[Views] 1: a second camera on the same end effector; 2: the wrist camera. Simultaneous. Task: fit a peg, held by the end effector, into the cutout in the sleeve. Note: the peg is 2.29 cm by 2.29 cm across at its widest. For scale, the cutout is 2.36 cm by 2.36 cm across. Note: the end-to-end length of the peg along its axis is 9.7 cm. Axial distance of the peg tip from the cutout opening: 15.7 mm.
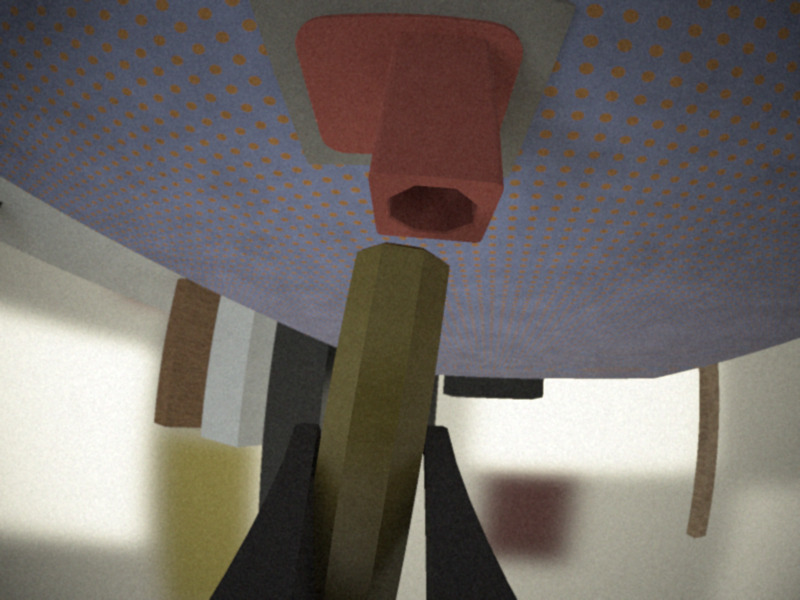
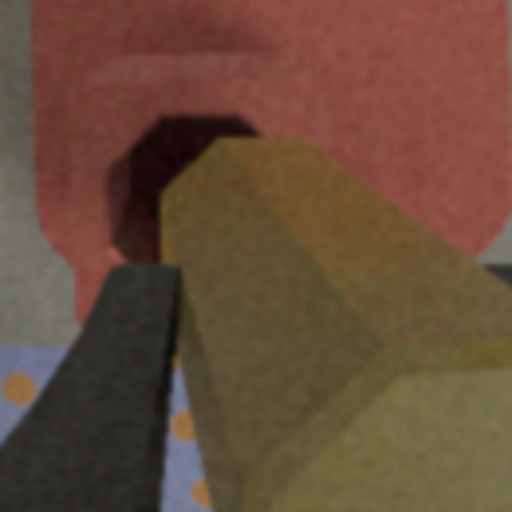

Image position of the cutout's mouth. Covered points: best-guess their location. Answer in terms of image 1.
(432, 212)
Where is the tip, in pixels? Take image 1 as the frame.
(403, 261)
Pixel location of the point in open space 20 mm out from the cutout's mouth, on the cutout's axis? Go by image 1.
(428, 280)
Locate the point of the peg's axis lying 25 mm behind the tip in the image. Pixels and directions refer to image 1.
(387, 358)
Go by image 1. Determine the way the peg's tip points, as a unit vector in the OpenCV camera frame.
[0.16, -0.96, 0.25]
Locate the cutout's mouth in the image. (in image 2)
(202, 208)
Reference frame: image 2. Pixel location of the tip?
(260, 233)
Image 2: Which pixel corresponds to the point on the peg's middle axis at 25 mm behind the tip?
(288, 276)
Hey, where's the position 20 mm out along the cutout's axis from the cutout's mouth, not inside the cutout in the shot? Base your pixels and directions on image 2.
(202, 235)
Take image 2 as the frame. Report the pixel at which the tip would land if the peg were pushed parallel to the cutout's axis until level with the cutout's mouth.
(255, 211)
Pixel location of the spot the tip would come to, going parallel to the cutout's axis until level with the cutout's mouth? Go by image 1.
(408, 209)
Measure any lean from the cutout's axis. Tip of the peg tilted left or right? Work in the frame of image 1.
Right
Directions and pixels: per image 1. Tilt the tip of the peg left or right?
Left
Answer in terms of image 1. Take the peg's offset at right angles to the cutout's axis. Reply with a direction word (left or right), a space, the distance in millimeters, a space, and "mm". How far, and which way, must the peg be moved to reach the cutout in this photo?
right 6.7 mm
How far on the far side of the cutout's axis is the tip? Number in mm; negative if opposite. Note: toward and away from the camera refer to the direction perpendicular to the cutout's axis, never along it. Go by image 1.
-0.6
